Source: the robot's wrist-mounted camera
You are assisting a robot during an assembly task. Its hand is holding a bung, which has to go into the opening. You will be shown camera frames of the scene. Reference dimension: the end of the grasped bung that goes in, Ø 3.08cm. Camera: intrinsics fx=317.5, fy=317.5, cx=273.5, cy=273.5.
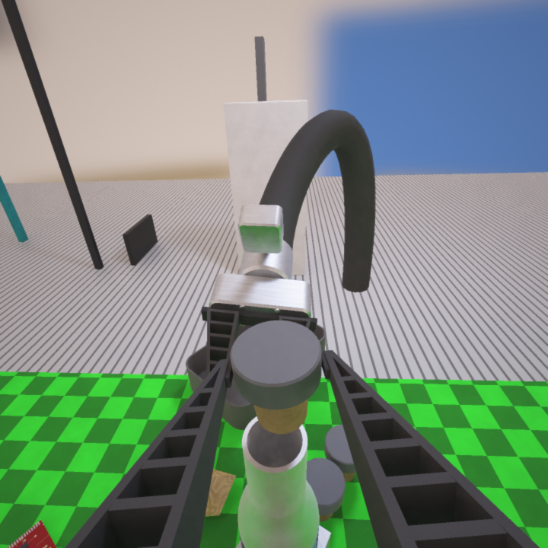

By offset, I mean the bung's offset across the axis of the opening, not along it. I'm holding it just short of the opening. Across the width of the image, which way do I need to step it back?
To the left.
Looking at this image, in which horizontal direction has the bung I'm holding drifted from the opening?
To the right.
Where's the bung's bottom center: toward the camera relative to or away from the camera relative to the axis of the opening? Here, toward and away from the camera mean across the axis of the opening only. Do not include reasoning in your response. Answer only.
away
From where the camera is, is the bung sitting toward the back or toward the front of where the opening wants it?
back
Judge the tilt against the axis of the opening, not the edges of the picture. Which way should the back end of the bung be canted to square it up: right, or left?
It should be canted right.
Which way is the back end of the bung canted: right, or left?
It's canted left.
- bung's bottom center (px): [281, 410]
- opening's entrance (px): [274, 439]
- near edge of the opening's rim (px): [275, 467]
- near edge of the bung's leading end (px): [283, 434]
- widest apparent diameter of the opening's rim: 56 px
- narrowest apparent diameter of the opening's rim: 53 px
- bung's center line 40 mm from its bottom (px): [276, 357]
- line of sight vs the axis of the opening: 33°
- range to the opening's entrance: 20.0 cm
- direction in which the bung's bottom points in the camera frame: [0.08, 0.85, 0.51]
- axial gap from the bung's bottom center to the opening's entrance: 17 mm
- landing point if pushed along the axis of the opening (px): [282, 430]
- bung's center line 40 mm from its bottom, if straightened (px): [280, 355]
